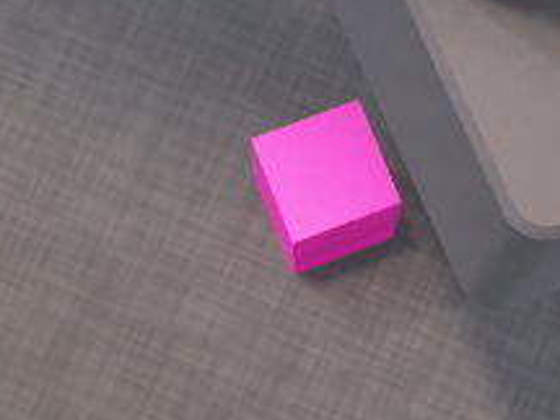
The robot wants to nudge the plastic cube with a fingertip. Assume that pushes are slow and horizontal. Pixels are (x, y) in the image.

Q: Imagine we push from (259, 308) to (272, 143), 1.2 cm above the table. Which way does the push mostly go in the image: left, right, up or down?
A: up

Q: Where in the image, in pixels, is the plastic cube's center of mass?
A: (324, 190)

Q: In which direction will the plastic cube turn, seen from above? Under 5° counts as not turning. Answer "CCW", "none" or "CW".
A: CW
